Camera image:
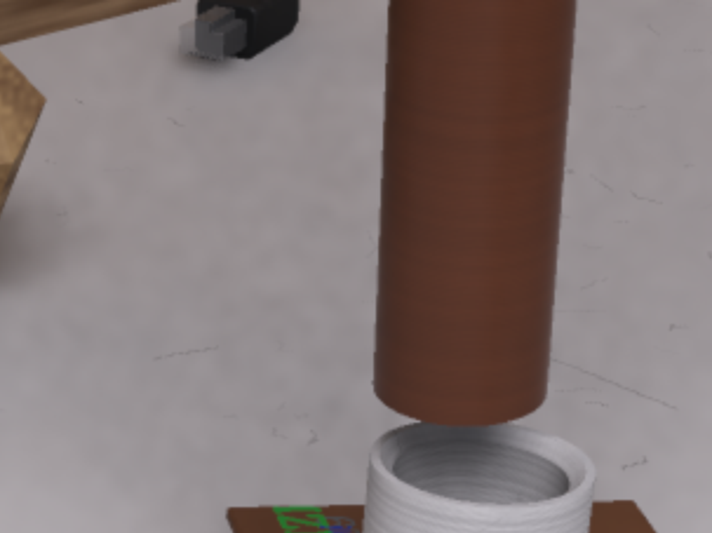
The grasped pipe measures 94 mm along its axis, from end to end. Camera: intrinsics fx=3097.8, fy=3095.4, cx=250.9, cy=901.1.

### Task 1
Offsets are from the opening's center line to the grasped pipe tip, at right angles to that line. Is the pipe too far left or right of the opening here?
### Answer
left
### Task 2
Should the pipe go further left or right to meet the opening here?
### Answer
right
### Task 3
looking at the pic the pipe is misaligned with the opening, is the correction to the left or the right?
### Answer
to the right
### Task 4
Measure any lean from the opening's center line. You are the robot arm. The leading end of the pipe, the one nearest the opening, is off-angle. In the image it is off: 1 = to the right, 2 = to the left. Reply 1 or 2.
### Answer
1
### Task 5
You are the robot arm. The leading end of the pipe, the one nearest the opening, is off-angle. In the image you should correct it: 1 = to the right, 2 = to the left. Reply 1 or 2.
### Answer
2
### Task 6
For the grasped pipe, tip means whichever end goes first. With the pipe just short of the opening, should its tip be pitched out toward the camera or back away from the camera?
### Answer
Out toward the camera
